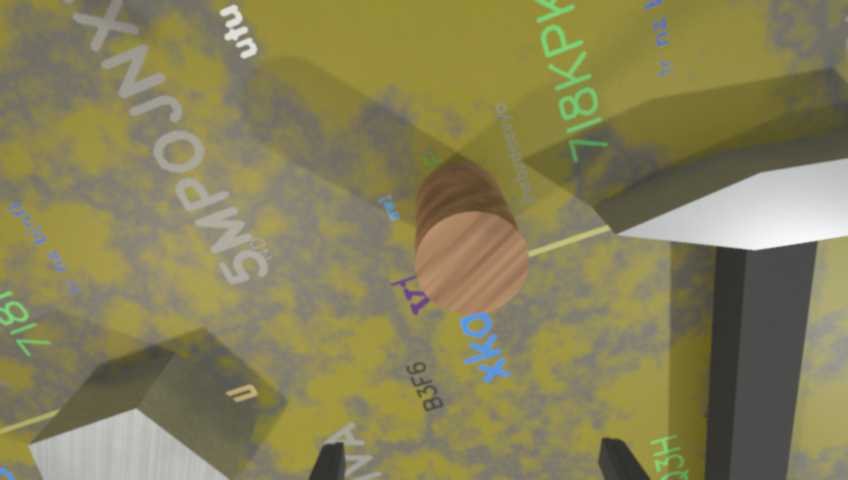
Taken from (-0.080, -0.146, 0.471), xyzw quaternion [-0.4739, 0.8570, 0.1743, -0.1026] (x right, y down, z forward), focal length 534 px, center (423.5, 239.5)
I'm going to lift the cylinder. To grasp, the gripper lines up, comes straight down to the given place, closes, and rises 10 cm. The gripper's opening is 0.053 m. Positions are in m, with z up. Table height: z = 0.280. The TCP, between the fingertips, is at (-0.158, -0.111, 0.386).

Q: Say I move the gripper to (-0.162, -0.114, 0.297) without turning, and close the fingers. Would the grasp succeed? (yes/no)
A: no

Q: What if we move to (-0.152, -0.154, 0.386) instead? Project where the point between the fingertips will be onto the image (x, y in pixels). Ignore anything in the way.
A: (654, 336)

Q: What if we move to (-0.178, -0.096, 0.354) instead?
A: (452, 431)

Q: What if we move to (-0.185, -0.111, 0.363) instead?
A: (515, 449)

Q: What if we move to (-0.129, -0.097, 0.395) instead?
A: (329, 414)
